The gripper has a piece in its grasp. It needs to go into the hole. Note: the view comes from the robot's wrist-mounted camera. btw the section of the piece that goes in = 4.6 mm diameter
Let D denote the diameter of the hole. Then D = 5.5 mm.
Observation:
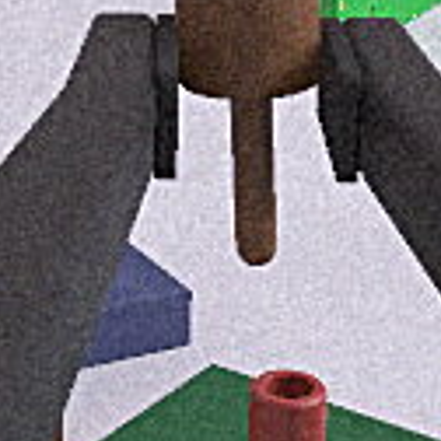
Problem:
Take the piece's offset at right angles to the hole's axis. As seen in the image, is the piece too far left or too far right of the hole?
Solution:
Too far left
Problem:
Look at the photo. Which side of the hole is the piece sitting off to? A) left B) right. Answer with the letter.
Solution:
A
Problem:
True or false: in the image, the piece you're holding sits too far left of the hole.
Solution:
True
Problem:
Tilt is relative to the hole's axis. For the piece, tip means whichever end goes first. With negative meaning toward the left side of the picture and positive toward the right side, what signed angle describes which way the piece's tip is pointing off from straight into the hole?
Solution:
+4°
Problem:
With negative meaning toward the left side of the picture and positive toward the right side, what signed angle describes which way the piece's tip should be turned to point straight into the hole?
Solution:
-4°
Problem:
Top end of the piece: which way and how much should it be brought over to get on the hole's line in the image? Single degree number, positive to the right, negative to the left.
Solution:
4°
